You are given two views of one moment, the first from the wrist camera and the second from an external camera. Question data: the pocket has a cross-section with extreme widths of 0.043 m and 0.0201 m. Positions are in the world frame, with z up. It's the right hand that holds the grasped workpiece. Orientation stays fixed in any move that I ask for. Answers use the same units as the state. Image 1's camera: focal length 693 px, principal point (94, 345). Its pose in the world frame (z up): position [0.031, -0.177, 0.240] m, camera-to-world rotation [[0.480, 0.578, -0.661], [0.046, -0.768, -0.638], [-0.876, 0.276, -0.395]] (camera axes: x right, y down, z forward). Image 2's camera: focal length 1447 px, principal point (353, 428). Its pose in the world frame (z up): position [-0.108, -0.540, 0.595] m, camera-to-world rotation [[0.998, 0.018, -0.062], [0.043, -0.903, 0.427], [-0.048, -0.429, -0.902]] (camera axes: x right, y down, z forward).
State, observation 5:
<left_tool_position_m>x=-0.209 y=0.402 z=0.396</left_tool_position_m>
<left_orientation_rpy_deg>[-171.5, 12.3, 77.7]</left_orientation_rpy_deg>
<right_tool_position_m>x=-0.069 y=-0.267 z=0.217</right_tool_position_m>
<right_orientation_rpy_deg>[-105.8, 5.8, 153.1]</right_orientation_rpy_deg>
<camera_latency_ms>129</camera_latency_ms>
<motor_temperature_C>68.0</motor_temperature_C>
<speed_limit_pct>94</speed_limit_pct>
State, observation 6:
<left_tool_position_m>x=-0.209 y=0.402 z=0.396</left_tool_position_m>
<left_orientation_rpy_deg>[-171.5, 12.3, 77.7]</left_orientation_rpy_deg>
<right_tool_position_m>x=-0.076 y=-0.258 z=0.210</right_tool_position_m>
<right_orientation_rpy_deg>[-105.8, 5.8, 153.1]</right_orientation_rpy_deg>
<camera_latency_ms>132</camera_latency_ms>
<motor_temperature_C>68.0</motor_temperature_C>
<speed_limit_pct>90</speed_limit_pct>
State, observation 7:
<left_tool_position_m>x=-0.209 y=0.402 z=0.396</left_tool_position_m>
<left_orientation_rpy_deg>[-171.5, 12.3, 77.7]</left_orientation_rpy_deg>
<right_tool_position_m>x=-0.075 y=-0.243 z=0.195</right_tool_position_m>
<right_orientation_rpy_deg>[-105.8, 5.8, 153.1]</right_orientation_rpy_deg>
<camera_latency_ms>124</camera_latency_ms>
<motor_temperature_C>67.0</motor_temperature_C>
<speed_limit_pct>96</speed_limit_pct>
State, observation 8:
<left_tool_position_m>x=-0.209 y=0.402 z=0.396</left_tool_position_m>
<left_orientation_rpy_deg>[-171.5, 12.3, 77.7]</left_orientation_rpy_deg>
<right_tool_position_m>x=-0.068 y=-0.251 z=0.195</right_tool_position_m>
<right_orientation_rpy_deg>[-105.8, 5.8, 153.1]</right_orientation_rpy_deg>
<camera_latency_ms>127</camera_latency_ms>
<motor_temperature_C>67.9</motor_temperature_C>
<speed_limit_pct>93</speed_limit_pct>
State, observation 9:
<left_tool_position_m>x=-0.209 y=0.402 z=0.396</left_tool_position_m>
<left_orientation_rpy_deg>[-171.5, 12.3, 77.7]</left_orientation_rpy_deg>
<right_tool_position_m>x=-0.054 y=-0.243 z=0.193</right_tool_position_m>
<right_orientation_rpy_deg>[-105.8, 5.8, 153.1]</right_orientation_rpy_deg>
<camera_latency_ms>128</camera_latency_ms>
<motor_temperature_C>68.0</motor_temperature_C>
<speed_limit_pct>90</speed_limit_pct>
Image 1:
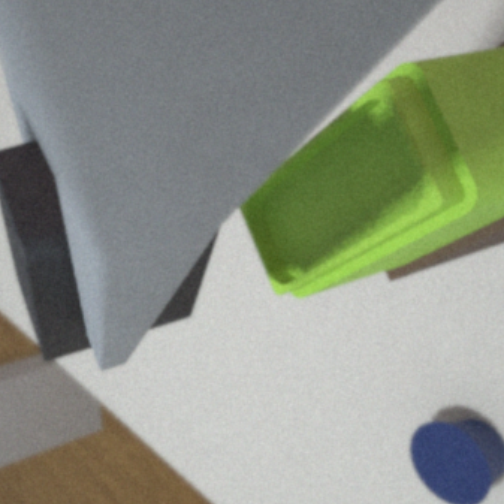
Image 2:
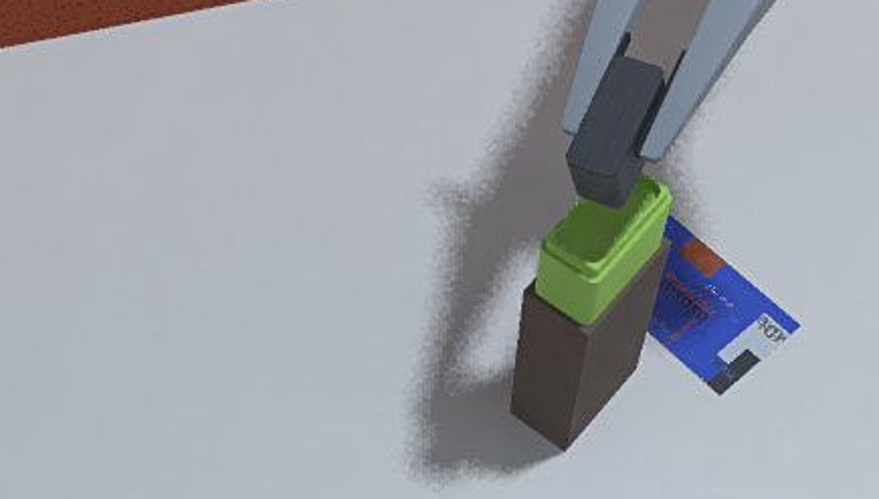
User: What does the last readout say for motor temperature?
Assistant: 68.0 C

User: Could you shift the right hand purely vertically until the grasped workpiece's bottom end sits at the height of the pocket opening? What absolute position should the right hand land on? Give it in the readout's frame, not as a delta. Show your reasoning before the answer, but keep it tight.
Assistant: Now at x=-0.054 y=-0.243 z=0.193
Move by x=0.000 y=0.000 z=-0.032
x: -0.054 + 0.000 = -0.054
y: -0.243 + 0.000 = -0.243
z: 0.193 - 0.032 = 0.161
So: x=-0.054 y=-0.243 z=0.161

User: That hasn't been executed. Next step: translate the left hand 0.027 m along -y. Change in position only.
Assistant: x=0.000 y=-0.027 z=0.000
